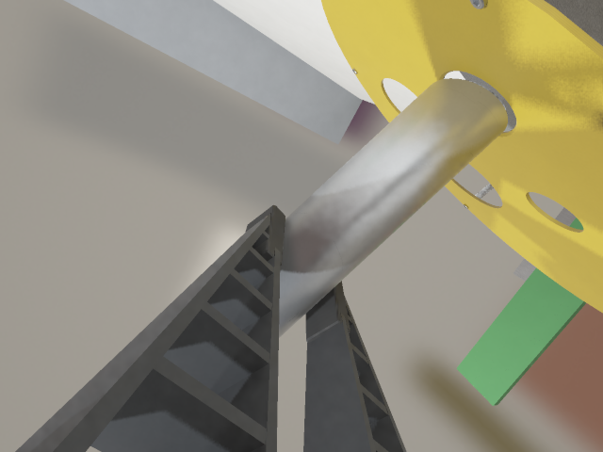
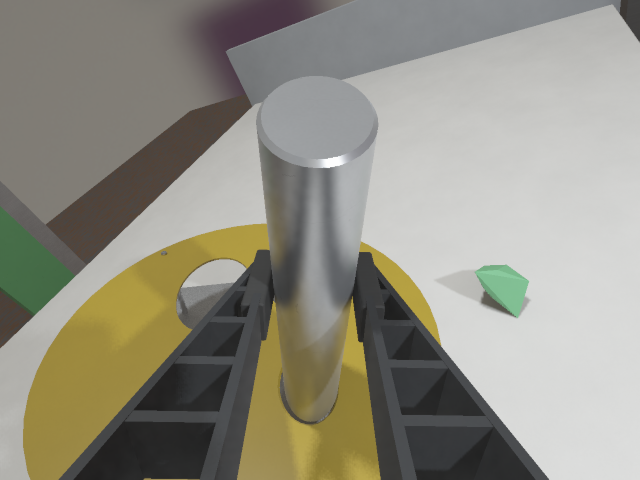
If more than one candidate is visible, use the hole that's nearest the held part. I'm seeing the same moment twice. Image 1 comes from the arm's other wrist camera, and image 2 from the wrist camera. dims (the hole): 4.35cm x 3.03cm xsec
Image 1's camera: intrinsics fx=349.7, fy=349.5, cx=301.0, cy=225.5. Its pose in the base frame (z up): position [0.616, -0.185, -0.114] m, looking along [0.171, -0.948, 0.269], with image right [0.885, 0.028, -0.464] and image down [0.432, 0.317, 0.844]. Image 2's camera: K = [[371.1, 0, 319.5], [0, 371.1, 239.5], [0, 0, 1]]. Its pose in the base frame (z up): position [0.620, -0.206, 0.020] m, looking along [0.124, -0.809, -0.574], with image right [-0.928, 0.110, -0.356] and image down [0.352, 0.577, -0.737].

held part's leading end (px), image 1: (463, 108)
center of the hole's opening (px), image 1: (473, 104)
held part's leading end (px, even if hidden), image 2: (311, 380)
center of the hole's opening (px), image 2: (308, 383)
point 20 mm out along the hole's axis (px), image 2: (305, 359)
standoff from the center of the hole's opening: 3.8 mm
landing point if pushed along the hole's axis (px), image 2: (311, 384)
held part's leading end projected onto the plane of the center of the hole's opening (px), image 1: (472, 100)
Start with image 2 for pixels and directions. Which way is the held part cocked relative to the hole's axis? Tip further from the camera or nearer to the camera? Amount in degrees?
further, 11°
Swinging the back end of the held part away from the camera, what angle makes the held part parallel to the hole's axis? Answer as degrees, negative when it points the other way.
11
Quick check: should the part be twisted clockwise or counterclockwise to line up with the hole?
counterclockwise
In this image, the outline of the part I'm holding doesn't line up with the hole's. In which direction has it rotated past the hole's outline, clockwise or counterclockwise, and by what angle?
Clockwise, 7°.
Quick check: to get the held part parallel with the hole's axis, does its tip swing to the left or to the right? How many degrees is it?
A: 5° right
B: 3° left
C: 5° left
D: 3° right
D
